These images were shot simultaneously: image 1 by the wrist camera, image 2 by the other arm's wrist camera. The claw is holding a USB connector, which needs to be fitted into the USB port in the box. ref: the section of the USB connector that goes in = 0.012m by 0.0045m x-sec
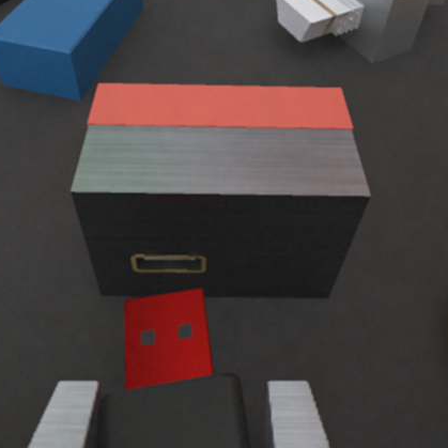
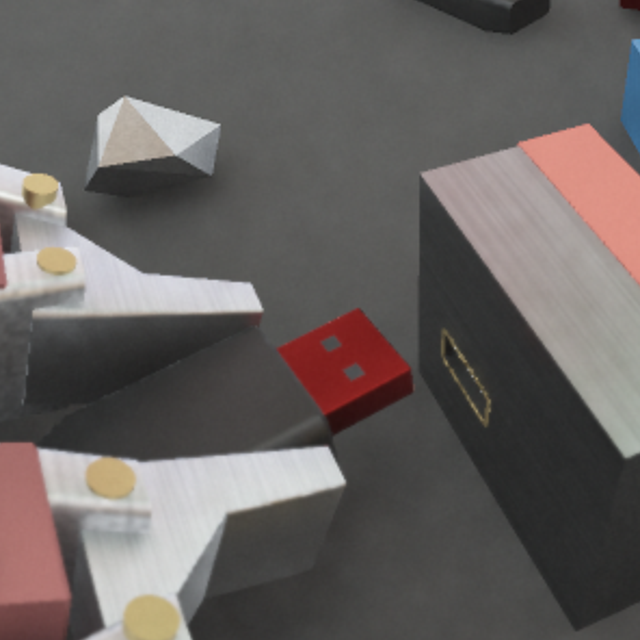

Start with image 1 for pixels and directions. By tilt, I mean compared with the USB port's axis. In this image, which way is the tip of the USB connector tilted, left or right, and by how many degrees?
Left, 9 degrees
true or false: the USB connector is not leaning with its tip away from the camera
true
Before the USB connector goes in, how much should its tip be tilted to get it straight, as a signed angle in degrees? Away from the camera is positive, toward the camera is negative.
+4°
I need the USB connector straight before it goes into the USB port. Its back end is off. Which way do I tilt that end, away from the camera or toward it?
Toward the camera.
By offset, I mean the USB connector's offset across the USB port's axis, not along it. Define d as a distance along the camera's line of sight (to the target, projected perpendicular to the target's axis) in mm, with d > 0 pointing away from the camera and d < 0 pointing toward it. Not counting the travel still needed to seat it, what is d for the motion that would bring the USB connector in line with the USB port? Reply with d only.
11.0
